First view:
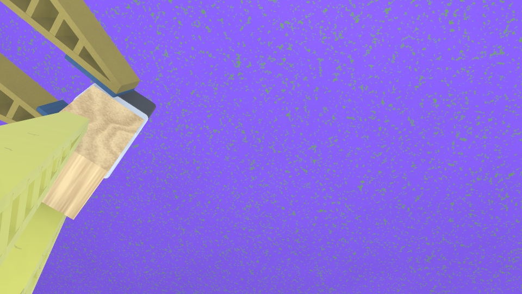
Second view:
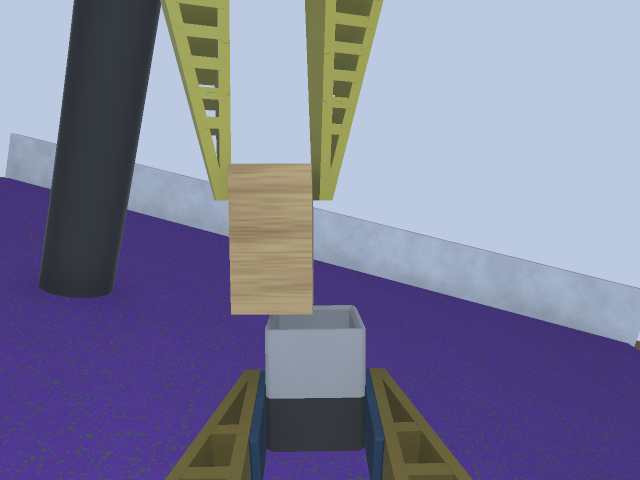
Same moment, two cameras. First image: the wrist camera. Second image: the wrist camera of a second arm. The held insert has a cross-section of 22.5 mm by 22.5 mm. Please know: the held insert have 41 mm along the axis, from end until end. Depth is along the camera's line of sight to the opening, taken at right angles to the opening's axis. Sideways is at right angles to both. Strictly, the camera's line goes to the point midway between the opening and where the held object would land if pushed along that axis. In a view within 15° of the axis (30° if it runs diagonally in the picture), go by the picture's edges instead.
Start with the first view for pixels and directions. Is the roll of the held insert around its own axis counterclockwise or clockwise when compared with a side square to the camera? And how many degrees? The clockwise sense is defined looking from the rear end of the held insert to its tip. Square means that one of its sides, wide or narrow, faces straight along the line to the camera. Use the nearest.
counterclockwise, 7°
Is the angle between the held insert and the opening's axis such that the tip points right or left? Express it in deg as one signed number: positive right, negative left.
0
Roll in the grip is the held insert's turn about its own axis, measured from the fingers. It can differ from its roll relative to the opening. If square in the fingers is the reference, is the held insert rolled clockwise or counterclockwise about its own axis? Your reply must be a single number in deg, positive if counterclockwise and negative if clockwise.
-18
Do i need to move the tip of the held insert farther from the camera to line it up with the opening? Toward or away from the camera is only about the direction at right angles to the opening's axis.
yes
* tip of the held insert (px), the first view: [105, 124]
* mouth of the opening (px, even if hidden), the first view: [92, 140]
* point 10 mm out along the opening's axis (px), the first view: [82, 151]
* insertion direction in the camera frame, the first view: [0.00, -0.44, 0.90]
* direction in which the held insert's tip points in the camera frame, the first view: [0.00, -0.44, 0.90]
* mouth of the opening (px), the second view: [314, 316]
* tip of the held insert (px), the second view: [276, 304]
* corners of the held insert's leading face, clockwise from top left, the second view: [245, 296], [313, 296], [312, 314], [231, 314]
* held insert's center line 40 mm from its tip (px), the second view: [274, 171]
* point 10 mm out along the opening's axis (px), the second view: [314, 283]
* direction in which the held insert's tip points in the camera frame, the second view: [0.00, 1.00, 0.09]
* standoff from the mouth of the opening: 3 mm
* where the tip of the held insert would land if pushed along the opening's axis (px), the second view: [276, 315]
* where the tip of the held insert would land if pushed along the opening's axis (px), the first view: [108, 120]
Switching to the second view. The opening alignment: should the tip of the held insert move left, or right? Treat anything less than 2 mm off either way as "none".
right
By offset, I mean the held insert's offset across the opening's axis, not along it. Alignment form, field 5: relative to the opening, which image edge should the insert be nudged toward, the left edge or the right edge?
Right edge
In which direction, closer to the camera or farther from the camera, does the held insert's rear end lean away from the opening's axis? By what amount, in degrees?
0°
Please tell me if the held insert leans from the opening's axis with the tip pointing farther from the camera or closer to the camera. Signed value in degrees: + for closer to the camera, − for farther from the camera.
0
